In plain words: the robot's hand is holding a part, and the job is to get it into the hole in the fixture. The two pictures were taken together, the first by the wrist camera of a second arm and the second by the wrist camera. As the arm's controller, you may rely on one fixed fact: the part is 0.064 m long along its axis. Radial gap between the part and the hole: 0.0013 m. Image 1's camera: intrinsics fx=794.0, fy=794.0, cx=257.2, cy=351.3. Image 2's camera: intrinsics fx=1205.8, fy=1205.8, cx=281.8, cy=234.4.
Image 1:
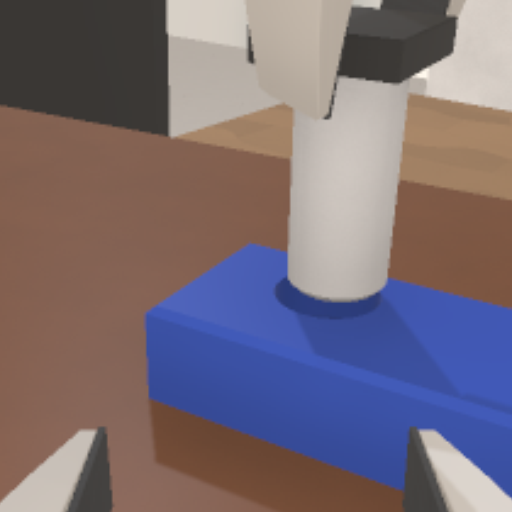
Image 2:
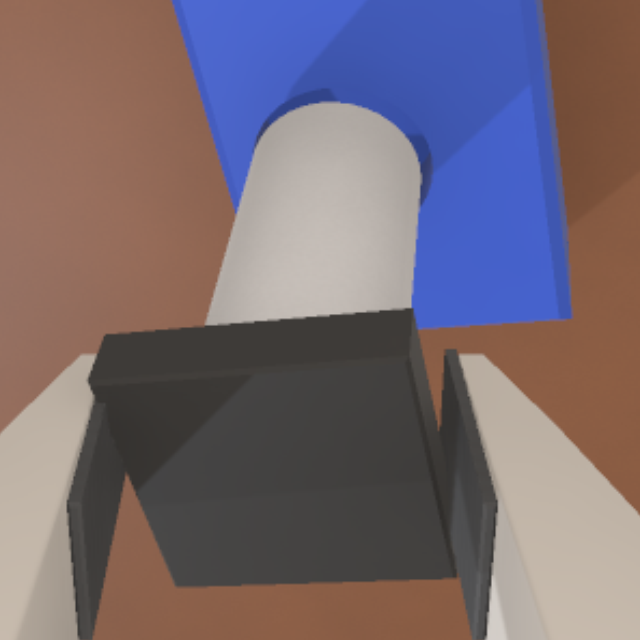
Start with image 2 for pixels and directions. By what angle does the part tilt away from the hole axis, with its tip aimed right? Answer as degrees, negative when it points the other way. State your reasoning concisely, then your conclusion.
Tip at (337, 168)
50 mm back along its center line: (296, 396)
If it were straight, that would be at (286, 395)
The difference has a component of 9.4 px right
At about 8.28 px/mm, that's 9.4 / 8.28 = 1.1 mm
Its rear end leans asin(1.1 / 50) = 1° that way, so its tip points left
So: -1
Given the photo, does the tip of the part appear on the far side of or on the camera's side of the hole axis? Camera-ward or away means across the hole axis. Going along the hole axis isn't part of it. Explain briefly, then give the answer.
Image 2: tip at (337, 168), hole at (341, 167)
Image 1: tip at (336, 282), hole at (327, 293)
Let g be the gap along the axis, d the offset away from image 2's camera, and s the offset to the right in image 2
s ≈ -0.7 mm
In image 2 it looks 0.4 mm out along the axis: 0.56 g + 0.83 d = 0.4
In image 1 it looks 3.0 mm out along the axis: 0.9 g + 0.31 d - 0.32 s = 3.0
Solving: g = 3.8 mm, d = -2.1 mm
So: Camera's side
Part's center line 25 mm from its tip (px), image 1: (343, 191)
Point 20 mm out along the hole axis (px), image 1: (333, 222)
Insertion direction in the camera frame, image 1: [-0.03, 0.86, 0.51]
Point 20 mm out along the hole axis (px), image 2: (325, 243)
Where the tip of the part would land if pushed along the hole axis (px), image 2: (340, 155)
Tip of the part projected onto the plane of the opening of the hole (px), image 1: (335, 295)
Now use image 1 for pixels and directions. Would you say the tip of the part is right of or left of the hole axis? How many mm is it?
2.0 mm right
